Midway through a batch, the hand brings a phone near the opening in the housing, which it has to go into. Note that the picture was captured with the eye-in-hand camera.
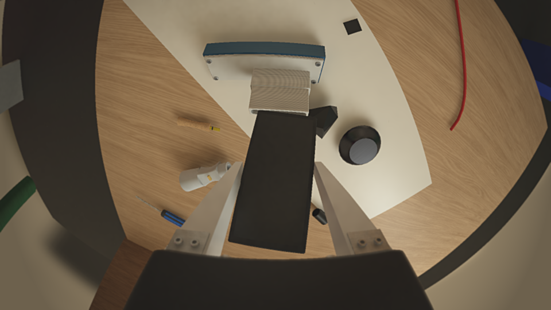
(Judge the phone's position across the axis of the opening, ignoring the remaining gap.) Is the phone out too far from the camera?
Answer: No
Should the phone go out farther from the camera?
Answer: Yes
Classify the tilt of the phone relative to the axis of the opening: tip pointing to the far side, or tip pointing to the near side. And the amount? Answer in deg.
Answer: far side, 11°
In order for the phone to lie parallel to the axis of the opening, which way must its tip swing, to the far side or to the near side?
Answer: near side
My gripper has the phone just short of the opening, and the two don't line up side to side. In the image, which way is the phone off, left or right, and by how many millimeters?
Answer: Right, 8.9 mm
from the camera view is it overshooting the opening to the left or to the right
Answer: to the right
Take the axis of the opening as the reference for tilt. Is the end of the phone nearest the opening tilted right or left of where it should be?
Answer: right
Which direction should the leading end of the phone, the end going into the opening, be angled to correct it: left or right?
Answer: left
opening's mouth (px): [278, 113]
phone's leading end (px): [287, 115]
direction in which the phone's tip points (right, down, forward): [0.15, -0.88, 0.45]
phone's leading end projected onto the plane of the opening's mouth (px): [287, 105]
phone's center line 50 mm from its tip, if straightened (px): [284, 166]
